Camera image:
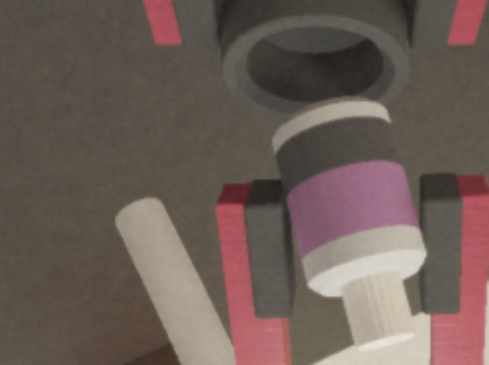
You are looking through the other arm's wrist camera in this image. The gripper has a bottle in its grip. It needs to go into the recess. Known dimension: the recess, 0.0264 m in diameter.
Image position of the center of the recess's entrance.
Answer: x=314, y=75
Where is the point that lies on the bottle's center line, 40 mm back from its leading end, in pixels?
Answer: x=379, y=315
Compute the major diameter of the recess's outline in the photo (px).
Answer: 138 px
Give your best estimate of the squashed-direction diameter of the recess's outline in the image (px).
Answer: 78 px
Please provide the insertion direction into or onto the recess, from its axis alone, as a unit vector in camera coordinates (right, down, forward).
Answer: [0.00, -0.96, 0.29]
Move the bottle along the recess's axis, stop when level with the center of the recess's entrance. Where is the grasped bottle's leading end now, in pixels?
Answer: x=327, y=92
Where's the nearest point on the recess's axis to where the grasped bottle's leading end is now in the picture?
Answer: x=314, y=104
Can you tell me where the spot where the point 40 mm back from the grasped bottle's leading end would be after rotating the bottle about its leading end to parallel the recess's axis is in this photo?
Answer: x=328, y=315
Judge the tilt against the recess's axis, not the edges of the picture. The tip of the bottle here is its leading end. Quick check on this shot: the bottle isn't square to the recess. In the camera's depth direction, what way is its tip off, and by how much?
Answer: Toward the camera, 7°
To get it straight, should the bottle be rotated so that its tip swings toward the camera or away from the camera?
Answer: Away from the camera
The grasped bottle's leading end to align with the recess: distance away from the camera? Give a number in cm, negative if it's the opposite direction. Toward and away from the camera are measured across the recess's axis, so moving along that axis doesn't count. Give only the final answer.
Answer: -0.59
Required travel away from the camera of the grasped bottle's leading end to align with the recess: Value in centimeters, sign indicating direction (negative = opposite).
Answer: -0.59
